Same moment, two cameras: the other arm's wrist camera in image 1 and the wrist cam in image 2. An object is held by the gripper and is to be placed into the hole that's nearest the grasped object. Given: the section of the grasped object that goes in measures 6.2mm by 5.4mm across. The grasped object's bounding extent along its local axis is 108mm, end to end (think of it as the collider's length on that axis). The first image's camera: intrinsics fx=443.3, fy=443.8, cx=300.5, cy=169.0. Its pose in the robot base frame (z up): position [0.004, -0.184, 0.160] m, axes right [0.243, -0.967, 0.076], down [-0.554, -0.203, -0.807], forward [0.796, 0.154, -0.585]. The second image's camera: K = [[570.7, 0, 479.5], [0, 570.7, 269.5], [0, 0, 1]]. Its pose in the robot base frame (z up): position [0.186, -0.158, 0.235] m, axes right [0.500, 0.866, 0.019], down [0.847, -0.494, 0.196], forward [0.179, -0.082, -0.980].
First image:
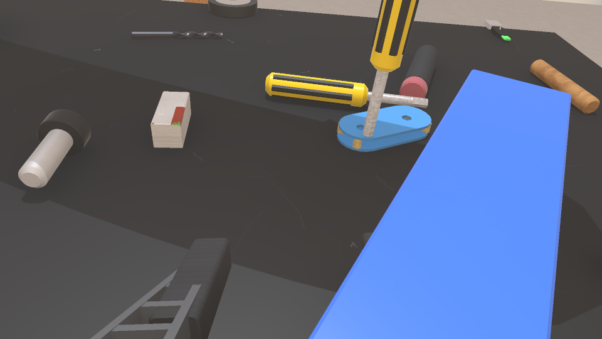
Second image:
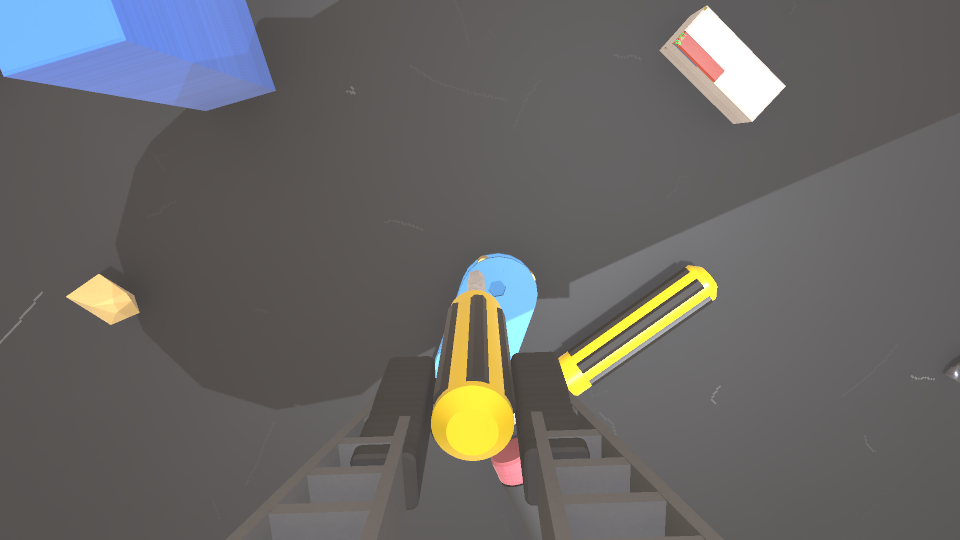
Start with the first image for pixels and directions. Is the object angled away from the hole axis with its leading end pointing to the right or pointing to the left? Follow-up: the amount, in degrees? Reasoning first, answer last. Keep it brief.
Leading end at [367, 134]
50 mm back along its center line: [388, 49]
If it were straight, that would be at [383, 50]
The difference has a component of 4.4 px to the right
At about 2.0 px/mm, that's 4.4 / 2.0 = 2.2 mm
Its back end leans asin(2.2 / 50) = 3° that way, so its leading end points to the left
Answer: Left, 3°
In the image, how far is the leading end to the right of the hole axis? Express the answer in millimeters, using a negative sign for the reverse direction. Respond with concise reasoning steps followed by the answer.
Leading end at [367, 134], hole at [361, 127]
Gap along the axis ≈ 0.3 mm
Pushed straight in, it lands at [367, 135]
Its miss has a component of 7.3 px to the right
Scale that way ≈ 1.74 px/mm
Offset = 7.3 / 1.74 = 4.2 mm
Answer: +4.2
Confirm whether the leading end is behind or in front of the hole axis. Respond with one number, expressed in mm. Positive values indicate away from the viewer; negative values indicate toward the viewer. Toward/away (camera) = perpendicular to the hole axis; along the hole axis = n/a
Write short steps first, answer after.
The first image: leading end at [367, 134], hole at [361, 127]
The second image: leading end at [476, 277], hole at [497, 288]
Let g be the gap along the axis, d the offset away from the first image's camera, and s the offset to the right in the first image
s ≈ 4.2 mm
In the first image it looks -3.6 mm out along the axis: 0.87 g + 0.49 d = -3.6
In the second image it looks -5.6 mm out along the axis: 0.23 g + 0.91 d + 0.33 s = -5.6
Solving: g = 0.2 mm, d = -7.7 mm
Answer: -7.7
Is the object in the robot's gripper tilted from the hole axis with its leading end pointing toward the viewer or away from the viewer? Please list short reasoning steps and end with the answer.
Leading end at [367, 134]
50 mm back along its center line: [388, 49]
If it were straight, that would be at [383, 50]
The difference has a component of 1.2 px away from the viewer
At about 0.69 px/mm, that's 1.2 / 0.69 = 1.7 mm
Its back end leans asin(1.7 / 50) = 2° that way, so its leading end points toward the viewer
Answer: Toward
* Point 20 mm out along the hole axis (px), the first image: [366, 96]
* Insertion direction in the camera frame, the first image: [-0.08, 0.81, 0.59]
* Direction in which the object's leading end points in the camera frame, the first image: [-0.13, 0.82, 0.56]
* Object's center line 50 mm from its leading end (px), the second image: [475, 323]
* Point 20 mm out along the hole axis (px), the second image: [500, 302]
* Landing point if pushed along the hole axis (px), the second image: [476, 277]
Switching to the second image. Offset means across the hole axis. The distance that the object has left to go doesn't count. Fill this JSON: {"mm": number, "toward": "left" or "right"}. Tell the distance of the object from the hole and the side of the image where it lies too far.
{"mm": 7.7, "toward": "left"}
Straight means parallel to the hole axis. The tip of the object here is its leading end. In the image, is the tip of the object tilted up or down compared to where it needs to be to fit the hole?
up
